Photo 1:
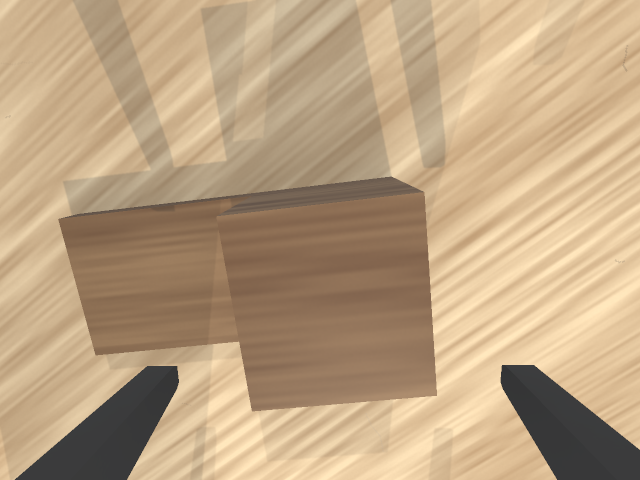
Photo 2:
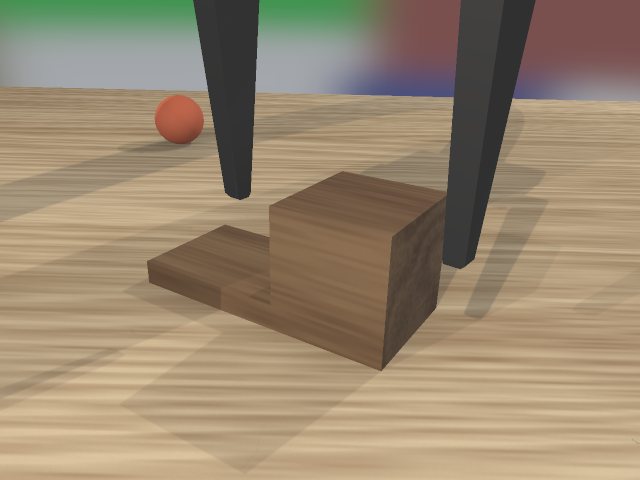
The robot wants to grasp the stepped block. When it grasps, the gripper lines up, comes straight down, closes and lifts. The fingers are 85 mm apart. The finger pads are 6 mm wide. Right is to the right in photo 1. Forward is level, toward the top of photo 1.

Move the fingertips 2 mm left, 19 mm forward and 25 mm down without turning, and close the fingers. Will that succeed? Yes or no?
Yes

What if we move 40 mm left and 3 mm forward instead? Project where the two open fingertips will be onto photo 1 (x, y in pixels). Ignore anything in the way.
[32, 359] and [347, 358]

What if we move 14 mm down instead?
[196, 347] and [481, 346]

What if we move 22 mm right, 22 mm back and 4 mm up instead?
[259, 455] and [583, 457]

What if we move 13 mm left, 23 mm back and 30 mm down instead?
[180, 385] and [421, 385]

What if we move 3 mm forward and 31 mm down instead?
[212, 316] and [463, 314]
